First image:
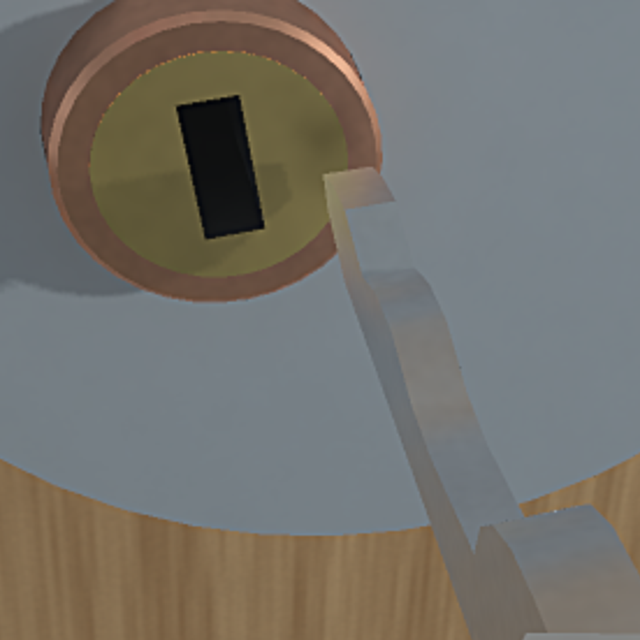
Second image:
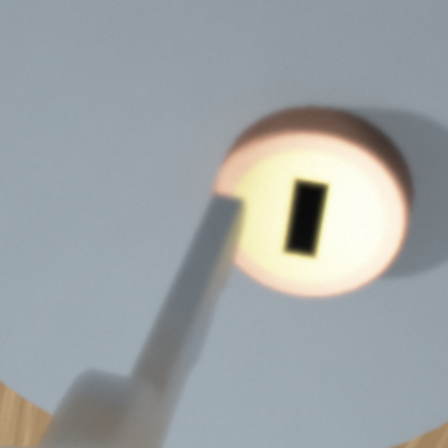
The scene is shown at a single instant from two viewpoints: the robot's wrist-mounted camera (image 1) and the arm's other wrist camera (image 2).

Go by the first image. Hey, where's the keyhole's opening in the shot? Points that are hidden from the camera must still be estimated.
[221, 168]
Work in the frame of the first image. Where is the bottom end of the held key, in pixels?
[349, 188]
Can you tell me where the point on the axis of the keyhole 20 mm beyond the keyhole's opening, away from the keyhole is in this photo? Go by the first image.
[290, 391]
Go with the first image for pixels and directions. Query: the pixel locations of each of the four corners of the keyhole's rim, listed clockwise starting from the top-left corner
[175, 105], [239, 94], [265, 228], [204, 239]
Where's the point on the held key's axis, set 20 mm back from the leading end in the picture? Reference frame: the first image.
[441, 428]
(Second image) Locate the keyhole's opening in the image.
[305, 219]
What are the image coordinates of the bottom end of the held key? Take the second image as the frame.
[231, 215]
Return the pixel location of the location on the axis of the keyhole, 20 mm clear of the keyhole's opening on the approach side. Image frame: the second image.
[261, 359]
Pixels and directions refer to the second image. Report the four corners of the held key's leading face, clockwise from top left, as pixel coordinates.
[218, 201], [247, 207], [244, 229], [215, 223]
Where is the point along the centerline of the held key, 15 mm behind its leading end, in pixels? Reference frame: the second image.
[191, 310]
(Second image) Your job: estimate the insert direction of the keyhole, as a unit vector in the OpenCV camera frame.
[0.32, -0.65, 0.69]
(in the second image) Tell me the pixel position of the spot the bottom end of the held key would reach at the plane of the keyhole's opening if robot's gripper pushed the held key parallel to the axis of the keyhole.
[238, 198]
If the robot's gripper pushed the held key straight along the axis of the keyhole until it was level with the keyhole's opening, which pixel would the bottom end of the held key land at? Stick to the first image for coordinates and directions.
[339, 162]
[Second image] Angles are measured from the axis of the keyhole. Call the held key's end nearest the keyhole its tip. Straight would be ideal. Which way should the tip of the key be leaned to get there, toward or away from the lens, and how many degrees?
Toward the lens, 3°
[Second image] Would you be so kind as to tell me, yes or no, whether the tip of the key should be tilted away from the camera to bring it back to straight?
No
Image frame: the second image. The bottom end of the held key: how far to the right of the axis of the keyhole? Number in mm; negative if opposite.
-6.3
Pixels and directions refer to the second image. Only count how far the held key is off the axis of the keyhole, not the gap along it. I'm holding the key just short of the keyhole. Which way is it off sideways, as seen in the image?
Left.
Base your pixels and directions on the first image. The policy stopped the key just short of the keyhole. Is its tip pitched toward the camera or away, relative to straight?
Its tip is pitched toward the camera.
